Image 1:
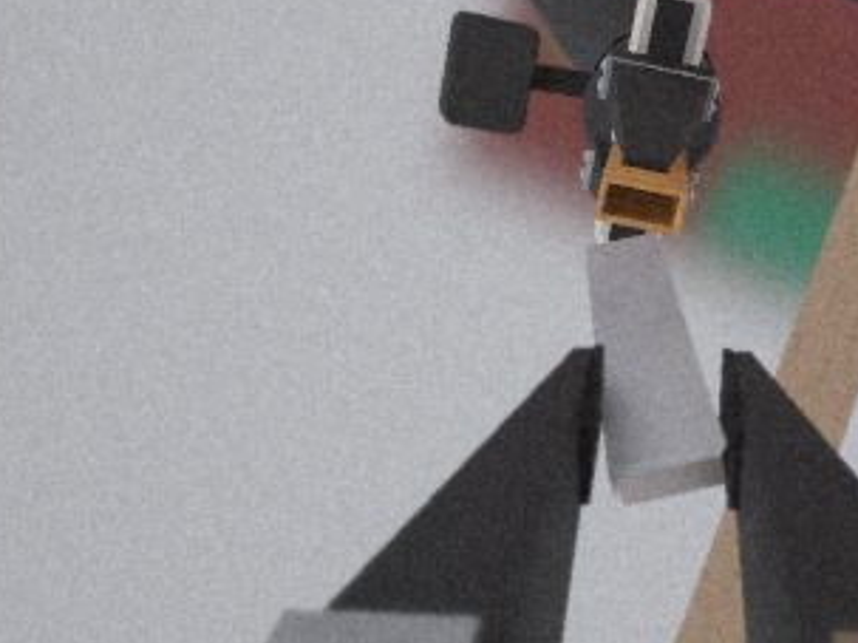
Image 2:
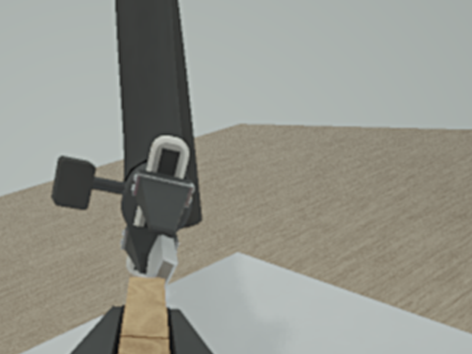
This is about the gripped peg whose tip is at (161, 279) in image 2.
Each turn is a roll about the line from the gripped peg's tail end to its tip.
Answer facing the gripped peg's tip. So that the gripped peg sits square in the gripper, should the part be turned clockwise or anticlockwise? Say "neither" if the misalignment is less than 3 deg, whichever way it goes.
Anticlockwise
